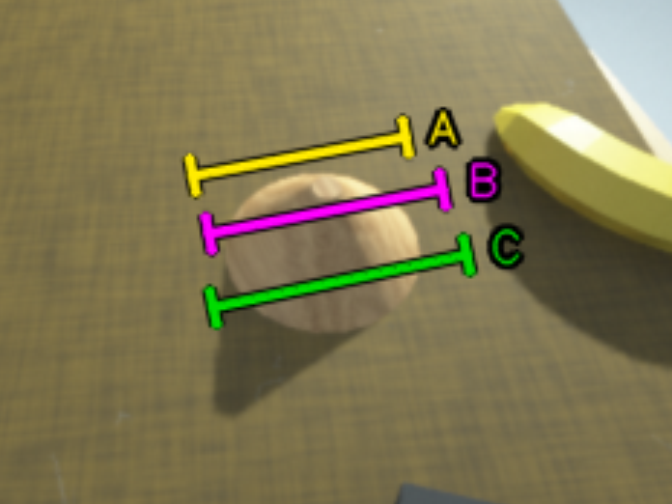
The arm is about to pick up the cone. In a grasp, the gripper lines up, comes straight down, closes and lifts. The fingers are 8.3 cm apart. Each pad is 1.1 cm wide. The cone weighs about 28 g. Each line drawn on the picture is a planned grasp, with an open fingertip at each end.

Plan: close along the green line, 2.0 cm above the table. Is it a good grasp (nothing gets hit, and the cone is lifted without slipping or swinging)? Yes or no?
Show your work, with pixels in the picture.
Open fingertips: [213, 307] and [466, 254]
Way in: clear.
Between the pads: nothing. They close 0.6 cm to the side of it.
Answer: No
